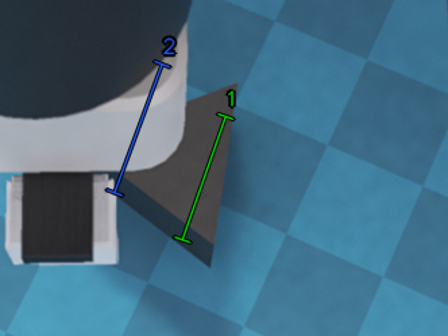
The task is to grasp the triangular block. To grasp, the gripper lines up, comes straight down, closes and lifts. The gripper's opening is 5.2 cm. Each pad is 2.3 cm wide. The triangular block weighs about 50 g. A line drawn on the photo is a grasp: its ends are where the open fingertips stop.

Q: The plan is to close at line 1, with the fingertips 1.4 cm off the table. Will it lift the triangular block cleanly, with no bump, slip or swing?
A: No
